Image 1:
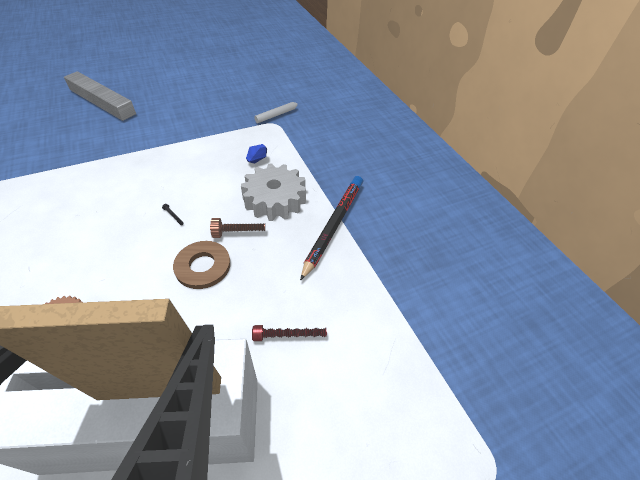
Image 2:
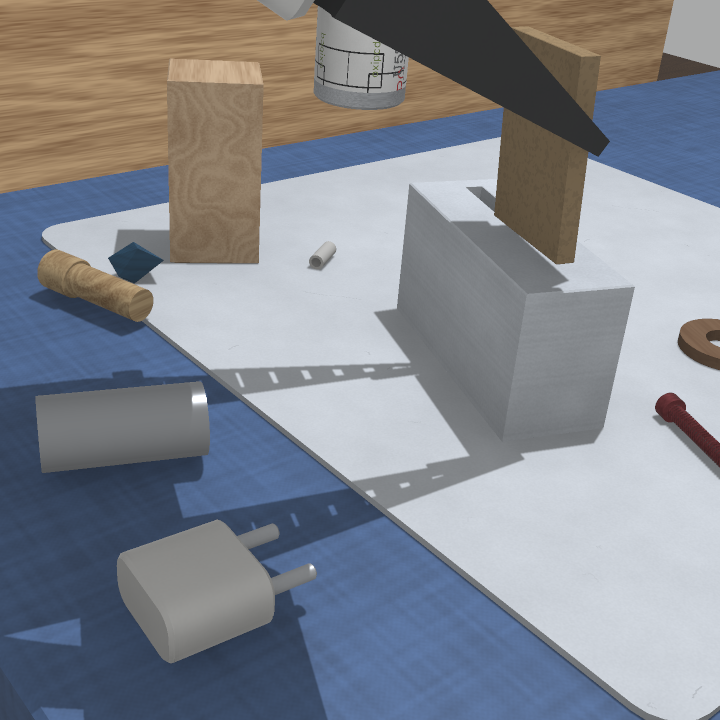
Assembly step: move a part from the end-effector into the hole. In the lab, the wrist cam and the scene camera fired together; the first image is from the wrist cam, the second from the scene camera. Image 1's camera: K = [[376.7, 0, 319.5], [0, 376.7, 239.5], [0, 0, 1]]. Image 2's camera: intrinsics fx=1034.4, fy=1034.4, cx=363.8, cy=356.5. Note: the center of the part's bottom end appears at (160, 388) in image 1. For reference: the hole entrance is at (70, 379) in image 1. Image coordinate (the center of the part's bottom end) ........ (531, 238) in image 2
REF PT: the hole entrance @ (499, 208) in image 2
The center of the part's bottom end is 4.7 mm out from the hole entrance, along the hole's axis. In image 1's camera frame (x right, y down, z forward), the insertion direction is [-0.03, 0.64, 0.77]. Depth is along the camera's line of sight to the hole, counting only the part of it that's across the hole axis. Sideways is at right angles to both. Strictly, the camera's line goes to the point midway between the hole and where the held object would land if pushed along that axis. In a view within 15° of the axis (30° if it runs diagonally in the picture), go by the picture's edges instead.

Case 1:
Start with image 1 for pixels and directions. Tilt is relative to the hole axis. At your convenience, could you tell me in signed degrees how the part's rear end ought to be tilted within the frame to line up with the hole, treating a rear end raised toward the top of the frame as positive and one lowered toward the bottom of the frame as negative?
+3.1°

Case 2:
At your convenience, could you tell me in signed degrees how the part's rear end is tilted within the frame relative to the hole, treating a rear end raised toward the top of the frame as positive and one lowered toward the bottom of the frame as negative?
-3.1°

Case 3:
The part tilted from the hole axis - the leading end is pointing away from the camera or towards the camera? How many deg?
towards, 0.6 degrees

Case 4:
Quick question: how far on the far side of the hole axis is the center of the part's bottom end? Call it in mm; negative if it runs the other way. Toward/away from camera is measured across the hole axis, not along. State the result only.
-35

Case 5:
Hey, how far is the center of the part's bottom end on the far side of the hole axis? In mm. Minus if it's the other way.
-35
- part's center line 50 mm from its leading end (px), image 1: (101, 337)
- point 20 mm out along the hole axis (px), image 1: (44, 360)
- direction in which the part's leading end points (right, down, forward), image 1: [0.00, 0.61, 0.79]
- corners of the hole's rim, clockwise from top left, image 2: (465, 186), (481, 185), (537, 232), (519, 233)
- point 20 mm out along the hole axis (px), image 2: (507, 156)
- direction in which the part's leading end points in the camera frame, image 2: [-0.03, 0.89, 0.46]
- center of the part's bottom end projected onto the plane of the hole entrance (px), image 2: (529, 250)
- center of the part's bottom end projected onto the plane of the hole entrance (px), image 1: (163, 392)
